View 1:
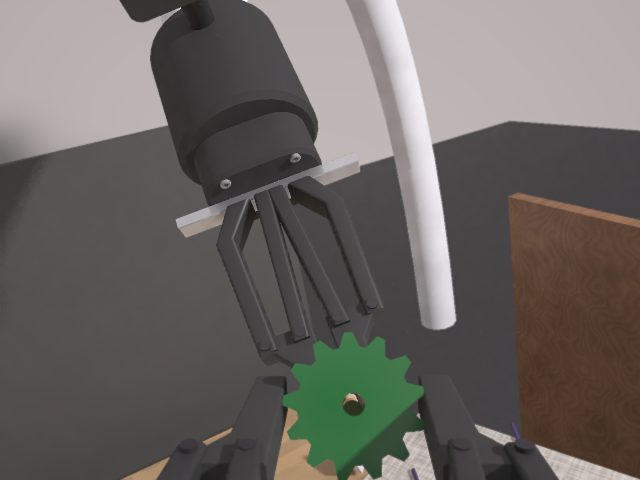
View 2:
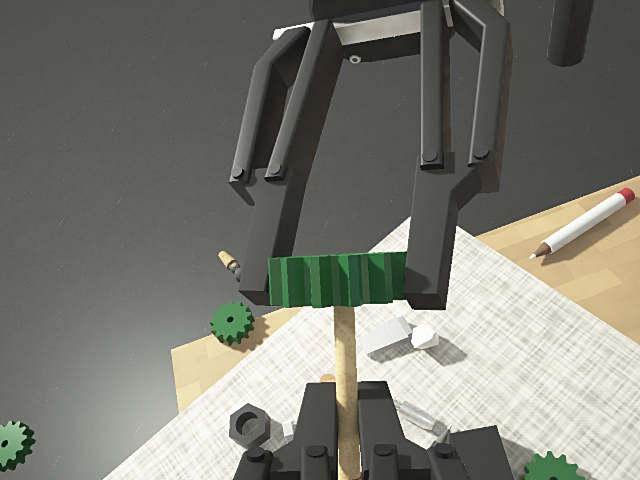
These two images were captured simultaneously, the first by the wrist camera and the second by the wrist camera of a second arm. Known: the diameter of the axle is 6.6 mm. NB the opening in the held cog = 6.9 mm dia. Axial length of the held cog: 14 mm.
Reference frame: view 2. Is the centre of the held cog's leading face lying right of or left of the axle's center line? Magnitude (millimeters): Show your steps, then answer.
Leading end at (340, 299), axle at (343, 303)
Gap along the axis ≈ 1.5 mm
Pushed straight on, it lands at (341, 304)
Its miss has a component of 2.7 px left
Scale that way ≈ 3.23 px/mm
Offset = 2.7 / 3.23 = 0.8 mm
=> Left, 0.8 mm
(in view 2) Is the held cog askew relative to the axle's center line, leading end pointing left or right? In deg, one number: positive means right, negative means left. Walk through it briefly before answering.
Leading end at (340, 299)
10 mm back along its center line: (339, 267)
If it were straight, that would be at (339, 267)
The difference has a component of 0.6 px left
At about 3.24 px/mm, that's 0.6 / 3.24 = 0.2 mm
Its back end leans asin(0.2 / 10) = 1° that way, so its leading end points right
=> 1
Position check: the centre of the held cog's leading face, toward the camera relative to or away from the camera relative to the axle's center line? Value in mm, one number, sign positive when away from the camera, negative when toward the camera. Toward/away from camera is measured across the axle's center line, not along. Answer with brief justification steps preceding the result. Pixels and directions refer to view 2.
Leading end at (340, 299), axle at (343, 303)
Gap along the axis ≈ 1.5 mm
Pushed straight on, it lands at (341, 304)
Its miss has a component of 0.7 px toward the camera
Scale that way ≈ 0.35 px/mm
Offset = 0.7 / 0.35 = 2.0 mm
=> -2.0
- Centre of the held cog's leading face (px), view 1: (352, 403)
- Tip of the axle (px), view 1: (352, 410)
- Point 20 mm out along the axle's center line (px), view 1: (353, 412)
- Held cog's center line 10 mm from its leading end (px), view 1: (353, 404)
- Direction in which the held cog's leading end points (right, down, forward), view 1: [0.03, 0.27, 0.96]
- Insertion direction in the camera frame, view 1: [0.04, 0.27, 0.96]
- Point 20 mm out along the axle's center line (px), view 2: (341, 239)
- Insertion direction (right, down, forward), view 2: [0.03, 1.00, -0.01]
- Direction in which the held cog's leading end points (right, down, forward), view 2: [0.05, 1.00, -0.02]
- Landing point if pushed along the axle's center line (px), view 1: (352, 403)
